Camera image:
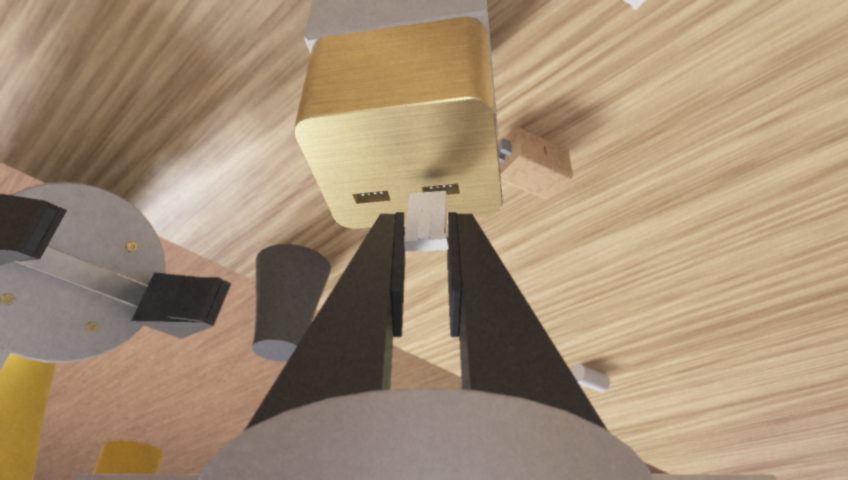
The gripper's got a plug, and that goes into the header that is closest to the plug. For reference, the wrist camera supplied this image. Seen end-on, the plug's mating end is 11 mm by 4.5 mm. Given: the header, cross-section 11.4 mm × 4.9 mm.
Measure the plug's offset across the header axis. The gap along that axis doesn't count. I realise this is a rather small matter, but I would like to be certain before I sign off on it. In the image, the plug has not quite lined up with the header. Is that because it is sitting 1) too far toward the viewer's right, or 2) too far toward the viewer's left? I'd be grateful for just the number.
2
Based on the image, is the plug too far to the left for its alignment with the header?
Yes
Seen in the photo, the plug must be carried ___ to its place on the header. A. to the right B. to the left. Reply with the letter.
A
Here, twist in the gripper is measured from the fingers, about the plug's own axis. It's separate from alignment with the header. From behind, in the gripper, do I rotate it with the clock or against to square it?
with
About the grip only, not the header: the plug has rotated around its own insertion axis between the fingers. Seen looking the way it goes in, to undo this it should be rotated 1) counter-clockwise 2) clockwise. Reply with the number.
2
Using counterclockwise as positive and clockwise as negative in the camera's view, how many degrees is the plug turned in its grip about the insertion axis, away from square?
+9°
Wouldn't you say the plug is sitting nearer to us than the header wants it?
Yes
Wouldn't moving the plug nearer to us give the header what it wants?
No
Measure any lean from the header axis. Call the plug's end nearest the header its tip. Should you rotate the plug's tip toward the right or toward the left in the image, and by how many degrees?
Toward the left, 2°
